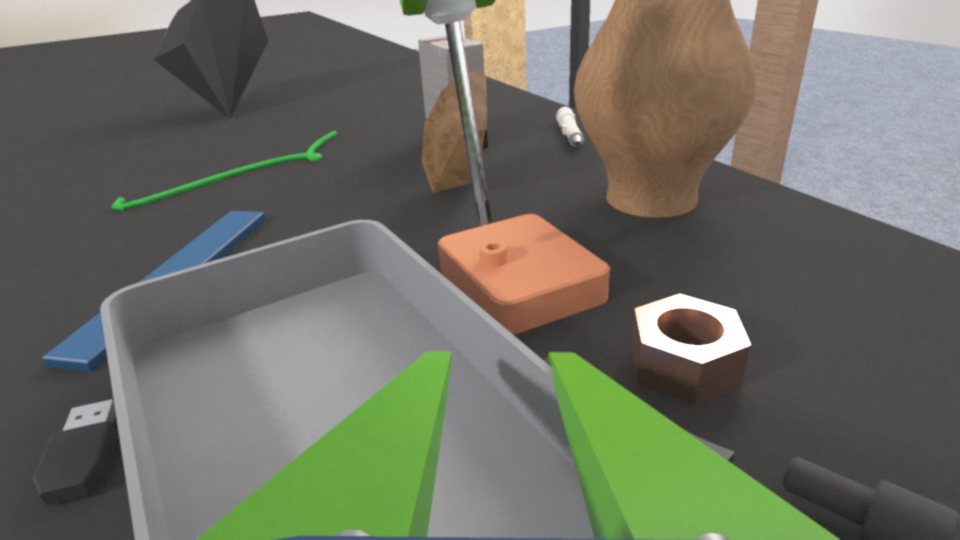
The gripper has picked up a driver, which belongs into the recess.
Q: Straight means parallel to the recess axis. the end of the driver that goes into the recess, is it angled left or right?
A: right

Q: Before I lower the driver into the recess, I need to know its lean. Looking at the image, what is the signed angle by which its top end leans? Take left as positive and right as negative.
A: 6°

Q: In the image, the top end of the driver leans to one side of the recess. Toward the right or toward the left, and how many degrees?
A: Toward the left, 6°

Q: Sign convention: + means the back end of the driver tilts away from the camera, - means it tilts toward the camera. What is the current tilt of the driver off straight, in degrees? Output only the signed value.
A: +2

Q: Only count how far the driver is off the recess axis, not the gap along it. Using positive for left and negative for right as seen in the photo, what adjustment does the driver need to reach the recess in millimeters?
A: -2.4 mm
